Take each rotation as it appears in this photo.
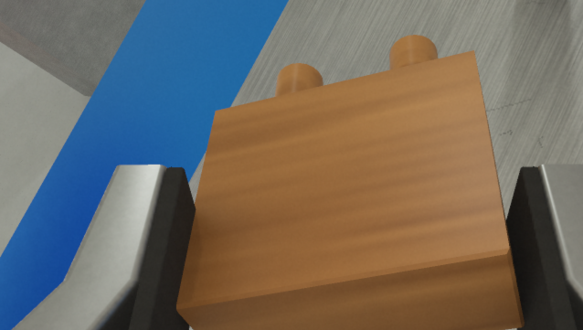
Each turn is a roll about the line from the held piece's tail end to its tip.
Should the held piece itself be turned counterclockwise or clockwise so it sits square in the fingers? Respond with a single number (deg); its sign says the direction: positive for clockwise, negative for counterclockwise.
16.6
